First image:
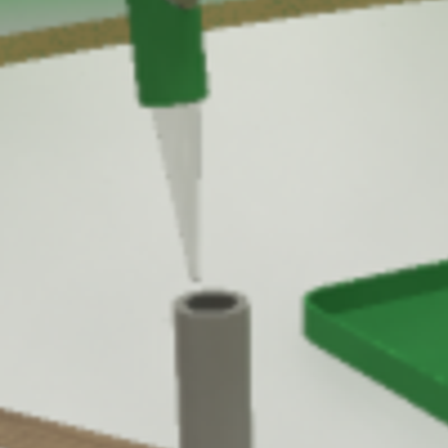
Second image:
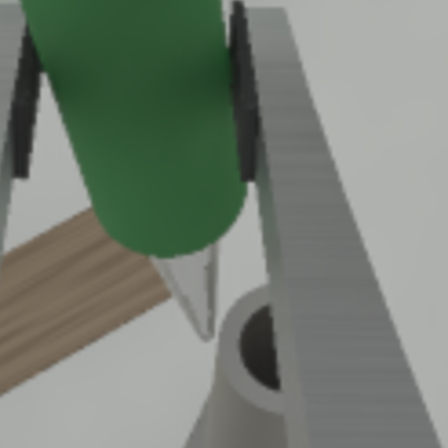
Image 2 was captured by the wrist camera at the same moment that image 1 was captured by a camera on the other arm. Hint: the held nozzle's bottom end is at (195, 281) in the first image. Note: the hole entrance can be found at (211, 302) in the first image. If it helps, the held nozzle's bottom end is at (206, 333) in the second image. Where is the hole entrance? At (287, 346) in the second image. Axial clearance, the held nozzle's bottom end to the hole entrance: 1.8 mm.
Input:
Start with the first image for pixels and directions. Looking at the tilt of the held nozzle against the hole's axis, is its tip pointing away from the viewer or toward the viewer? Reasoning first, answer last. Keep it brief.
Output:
If it were straight, the held nozzle would be seen about 70° from end-on
It's seen about 76° from end-on
Its rear end leans 76 - 70 = 6° away from the viewer, so its tip points toward the viewer
=> toward
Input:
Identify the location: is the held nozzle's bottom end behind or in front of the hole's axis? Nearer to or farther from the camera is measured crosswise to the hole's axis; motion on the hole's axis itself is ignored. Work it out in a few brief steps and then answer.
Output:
The first image: tip at (195, 281), hole at (211, 302)
The second image: tip at (206, 333), hole at (287, 346)
Let g be the gap along the axis, d the offset away from the first image's camera, and s the offset to the right in the first image
s ≈ -3.6 mm
In the first image it looks 5.3 mm out along the axis: 0.94 g + 0.35 d = 5.3
In the second image it looks -10.6 mm across the axis (right is positive): -0.98 d + 0.18 s = -10.6
Solving: g = 1.9 mm, d = 10.2 mm
=> behind
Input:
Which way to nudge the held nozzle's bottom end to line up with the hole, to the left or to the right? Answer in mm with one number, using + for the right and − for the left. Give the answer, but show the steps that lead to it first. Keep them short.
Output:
Tip at (195, 281), hole at (211, 302)
Gap along the axis ≈ 1.8 mm
Pushed straight in, it lands at (195, 288)
Its miss has a component of 14.9 px to the left
Scale that way ≈ 4.18 px/mm
Offset = 14.9 / 4.18 = 3.6 mm
=> 3.6
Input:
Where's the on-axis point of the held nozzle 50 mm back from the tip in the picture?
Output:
(171, 77)
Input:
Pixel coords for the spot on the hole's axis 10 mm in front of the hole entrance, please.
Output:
(209, 262)
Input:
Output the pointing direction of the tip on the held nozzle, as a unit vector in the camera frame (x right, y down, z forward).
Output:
[0.09, 0.92, 0.38]
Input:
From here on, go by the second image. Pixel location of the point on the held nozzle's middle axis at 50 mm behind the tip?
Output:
(163, 162)
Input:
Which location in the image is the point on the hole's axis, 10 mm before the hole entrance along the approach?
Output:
(294, 316)
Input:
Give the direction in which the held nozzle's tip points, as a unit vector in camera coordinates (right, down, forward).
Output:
[0.13, 0.52, 0.84]
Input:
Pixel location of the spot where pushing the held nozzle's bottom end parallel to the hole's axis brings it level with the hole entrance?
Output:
(205, 338)
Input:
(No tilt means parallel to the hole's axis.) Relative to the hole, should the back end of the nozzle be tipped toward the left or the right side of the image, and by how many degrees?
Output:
Toward the right side, 7 degrees
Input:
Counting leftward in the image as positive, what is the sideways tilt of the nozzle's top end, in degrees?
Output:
7°
